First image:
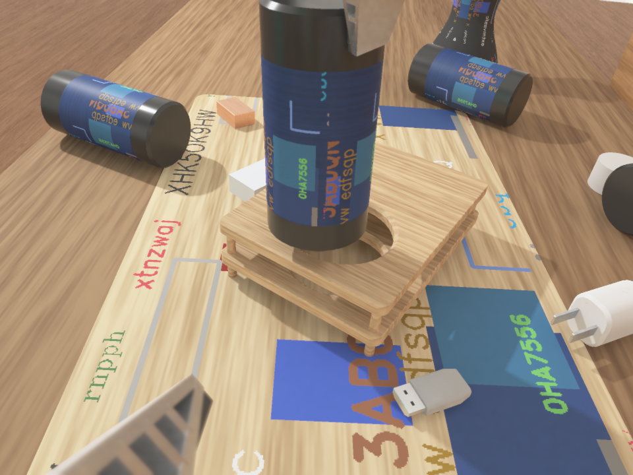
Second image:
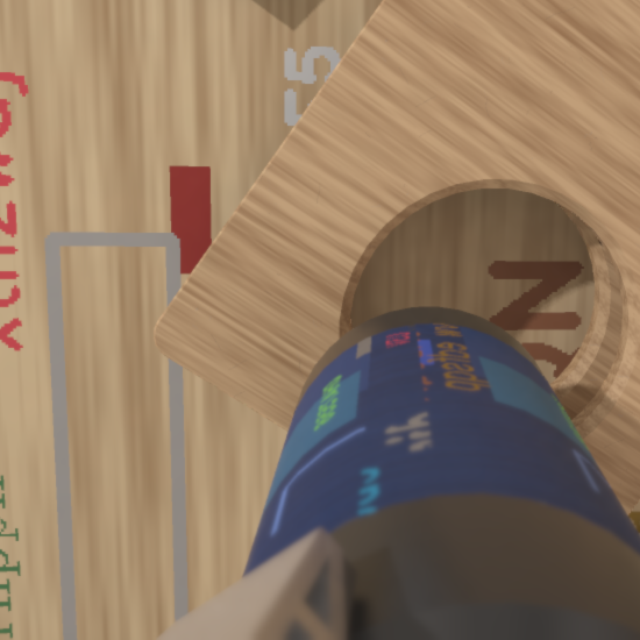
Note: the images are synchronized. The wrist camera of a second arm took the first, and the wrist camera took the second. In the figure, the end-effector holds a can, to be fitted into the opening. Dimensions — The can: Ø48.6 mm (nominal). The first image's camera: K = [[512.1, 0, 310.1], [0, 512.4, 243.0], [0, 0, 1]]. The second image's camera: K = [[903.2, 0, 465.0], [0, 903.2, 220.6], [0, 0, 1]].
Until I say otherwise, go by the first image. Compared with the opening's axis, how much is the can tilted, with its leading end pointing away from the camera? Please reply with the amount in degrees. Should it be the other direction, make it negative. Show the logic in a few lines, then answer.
Leading end at (317, 224)
50 mm back along its center line: (320, 129)
If it were straight, that would be at (325, 131)
The difference has a component of 2.2 px away from the camera
At about 1.07 px/mm, that's 2.2 / 1.07 = 2.1 mm
Its back end leans asin(2.1 / 50) = 2° that way, so its leading end points toward the camera
Answer: -2

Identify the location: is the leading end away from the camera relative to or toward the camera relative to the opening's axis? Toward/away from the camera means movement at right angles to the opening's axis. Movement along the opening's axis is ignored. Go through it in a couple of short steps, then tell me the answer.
The first image: leading end at (317, 224), opening at (342, 226)
The second image: leading end at (425, 432), opening at (493, 331)
Let g be the gap along the axis, d the offset away from the first image's camera, and s the offset to the right in the first image
s ≈ -12.8 mm
In the first image it looks -0.4 mm out along the axis: 0.8 g + 0.6 d + 0.02 s = -0.4
In the second image it looks 10.1 mm out along the axis: 0.32 g - 0.78 d + 0.54 s = 10.1
Solving: g = 12.4 mm, d = -16.7 mm
Answer: toward
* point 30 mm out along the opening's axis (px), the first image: (348, 178)
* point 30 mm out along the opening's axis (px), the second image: (522, 382)
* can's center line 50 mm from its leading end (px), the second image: (442, 566)
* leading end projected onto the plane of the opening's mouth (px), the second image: (420, 407)
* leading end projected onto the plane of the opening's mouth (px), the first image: (315, 243)

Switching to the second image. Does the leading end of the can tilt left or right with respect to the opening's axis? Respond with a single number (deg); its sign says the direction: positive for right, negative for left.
1

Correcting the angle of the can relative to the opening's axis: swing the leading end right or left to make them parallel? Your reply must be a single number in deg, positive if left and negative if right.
1

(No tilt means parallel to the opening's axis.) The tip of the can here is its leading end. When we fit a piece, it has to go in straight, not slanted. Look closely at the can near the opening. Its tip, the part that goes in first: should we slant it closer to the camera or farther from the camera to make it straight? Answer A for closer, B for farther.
A

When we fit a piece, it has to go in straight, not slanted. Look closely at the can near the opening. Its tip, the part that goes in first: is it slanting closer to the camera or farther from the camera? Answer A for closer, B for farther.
B
